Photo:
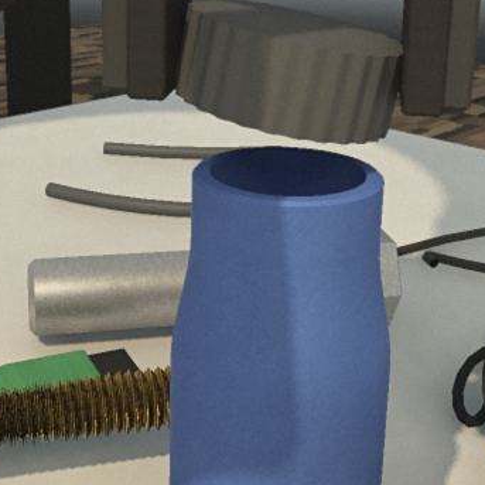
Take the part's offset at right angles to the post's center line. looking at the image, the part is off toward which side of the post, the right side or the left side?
the left side
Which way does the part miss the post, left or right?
left
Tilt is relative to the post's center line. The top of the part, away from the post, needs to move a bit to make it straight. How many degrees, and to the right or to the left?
10° to the left
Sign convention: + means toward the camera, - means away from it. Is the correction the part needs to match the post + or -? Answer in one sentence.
The correction is +.
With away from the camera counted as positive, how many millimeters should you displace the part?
-9.4 mm
